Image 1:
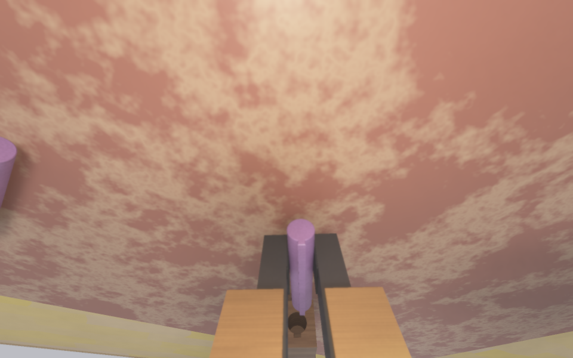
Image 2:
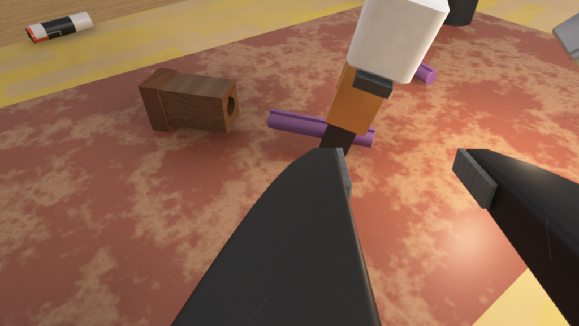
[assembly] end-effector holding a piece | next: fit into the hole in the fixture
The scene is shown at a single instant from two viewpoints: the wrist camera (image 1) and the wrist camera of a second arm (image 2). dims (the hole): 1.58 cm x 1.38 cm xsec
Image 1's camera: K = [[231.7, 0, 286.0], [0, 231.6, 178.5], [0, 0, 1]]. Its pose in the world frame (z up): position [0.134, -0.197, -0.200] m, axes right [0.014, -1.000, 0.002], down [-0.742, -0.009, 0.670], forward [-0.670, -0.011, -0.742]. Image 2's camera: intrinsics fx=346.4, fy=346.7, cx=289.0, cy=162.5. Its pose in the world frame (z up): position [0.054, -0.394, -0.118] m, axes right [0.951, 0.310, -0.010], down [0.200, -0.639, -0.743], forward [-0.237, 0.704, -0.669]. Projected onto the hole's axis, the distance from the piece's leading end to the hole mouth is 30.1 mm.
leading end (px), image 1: (301, 301)
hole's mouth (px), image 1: (297, 322)
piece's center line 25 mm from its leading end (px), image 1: (301, 281)
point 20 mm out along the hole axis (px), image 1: (296, 312)
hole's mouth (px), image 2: (231, 106)
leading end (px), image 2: (270, 119)
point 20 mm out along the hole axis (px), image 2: (257, 110)
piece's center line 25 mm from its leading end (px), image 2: (305, 125)
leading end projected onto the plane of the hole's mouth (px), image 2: (229, 113)
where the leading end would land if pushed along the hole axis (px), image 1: (301, 317)
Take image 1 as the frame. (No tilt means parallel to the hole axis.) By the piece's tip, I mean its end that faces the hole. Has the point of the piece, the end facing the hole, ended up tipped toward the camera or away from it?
Toward the camera
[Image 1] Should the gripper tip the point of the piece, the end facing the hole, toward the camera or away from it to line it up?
Away from it
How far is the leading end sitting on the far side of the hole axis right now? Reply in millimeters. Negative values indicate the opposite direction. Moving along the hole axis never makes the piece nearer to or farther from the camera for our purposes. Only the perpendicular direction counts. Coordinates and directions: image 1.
+3
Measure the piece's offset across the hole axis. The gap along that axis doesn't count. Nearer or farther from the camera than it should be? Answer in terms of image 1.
farther
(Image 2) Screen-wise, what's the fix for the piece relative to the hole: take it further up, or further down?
Take it further up on the screen.
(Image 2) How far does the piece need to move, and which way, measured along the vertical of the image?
5 mm toward the top
